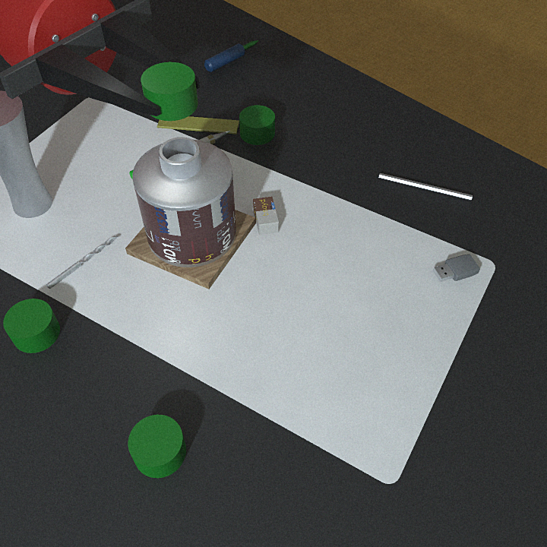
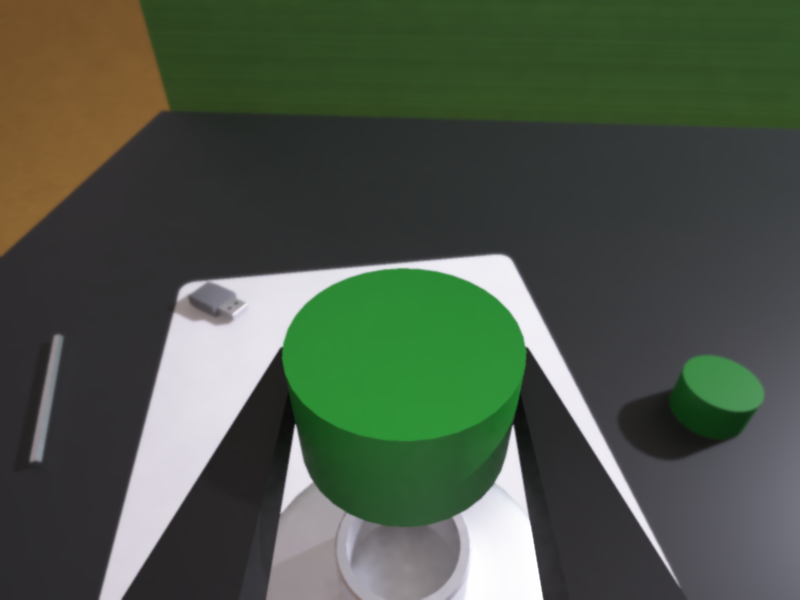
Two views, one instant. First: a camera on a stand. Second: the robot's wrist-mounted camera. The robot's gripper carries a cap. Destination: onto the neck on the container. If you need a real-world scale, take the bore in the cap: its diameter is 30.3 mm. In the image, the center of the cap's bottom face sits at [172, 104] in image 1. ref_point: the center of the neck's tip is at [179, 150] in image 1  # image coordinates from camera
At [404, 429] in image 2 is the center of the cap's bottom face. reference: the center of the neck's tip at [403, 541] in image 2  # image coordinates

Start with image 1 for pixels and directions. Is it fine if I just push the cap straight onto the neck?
Yes. It's lined up and straight, so push it straight on.
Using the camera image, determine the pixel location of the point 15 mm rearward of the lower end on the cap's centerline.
[169, 85]
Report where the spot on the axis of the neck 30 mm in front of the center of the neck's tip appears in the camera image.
[173, 115]
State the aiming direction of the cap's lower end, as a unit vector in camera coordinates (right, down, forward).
[-0.01, 0.61, 0.80]
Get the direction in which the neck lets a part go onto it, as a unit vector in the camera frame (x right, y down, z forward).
[-0.01, 0.61, 0.80]
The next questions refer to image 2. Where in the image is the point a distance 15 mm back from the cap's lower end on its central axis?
[404, 366]
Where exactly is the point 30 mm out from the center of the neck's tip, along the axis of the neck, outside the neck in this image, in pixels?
[403, 459]
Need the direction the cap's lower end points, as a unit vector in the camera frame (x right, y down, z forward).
[0.00, 0.76, 0.65]
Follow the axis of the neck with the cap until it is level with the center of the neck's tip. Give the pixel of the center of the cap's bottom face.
[404, 541]
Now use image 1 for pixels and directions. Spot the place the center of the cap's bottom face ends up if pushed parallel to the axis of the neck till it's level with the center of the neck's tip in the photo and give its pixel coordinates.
[179, 150]
